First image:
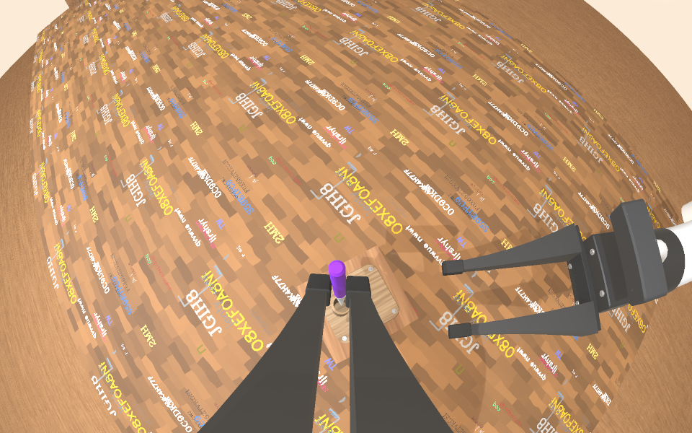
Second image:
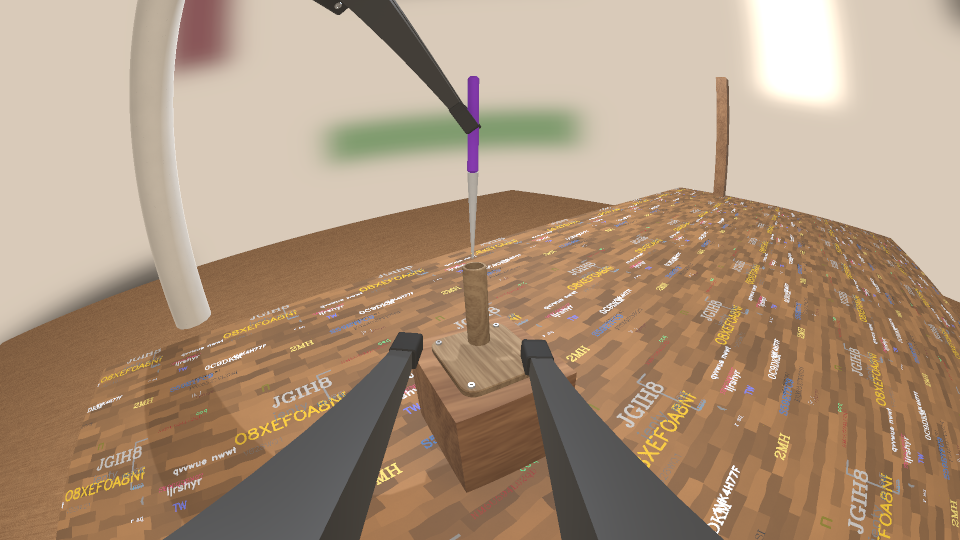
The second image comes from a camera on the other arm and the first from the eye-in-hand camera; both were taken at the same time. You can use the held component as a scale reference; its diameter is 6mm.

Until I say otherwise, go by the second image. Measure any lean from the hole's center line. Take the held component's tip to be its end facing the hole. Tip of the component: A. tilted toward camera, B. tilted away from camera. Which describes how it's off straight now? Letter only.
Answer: A
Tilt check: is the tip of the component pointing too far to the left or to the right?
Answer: left
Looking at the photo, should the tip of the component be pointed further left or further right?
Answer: It should be pointed further right.
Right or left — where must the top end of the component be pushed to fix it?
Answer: It must be pushed to the left.
